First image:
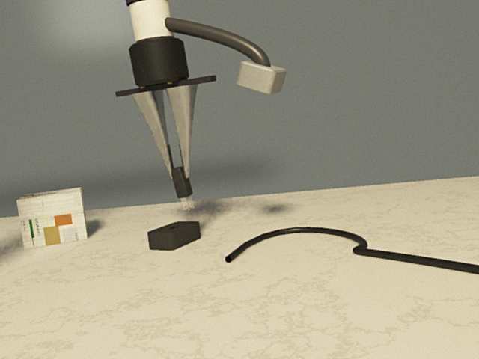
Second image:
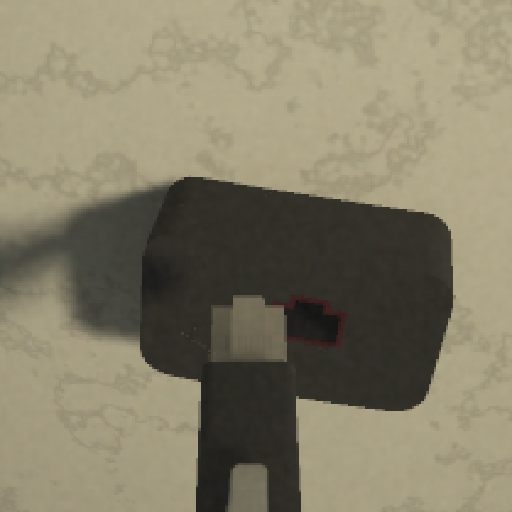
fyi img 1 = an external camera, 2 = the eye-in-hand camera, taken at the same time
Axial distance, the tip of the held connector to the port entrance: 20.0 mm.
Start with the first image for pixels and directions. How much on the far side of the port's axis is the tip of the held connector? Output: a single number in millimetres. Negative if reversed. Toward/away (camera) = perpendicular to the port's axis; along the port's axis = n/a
-3

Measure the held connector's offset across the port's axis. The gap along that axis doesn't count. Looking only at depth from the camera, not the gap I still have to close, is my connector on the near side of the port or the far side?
It's on the near side.

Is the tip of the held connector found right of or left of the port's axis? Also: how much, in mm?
right, 20 mm

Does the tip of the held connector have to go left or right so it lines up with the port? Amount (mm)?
left, 20 mm

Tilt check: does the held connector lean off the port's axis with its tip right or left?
right

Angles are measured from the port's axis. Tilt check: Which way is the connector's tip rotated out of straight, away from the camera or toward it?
The tip is rotated 4.9° away from the camera.

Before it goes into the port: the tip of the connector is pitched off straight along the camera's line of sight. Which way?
Away from the lens

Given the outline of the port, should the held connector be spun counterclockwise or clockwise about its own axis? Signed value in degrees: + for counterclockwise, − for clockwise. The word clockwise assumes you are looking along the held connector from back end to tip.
-5.4
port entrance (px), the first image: (173, 227)
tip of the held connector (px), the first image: (188, 208)
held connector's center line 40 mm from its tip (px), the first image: (179, 175)
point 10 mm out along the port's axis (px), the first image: (172, 218)
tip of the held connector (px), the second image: (248, 319)
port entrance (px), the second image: (306, 325)
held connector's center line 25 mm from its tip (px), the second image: (248, 441)
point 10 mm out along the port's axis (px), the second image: (300, 361)
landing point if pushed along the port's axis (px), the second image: (265, 246)
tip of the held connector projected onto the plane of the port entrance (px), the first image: (190, 225)
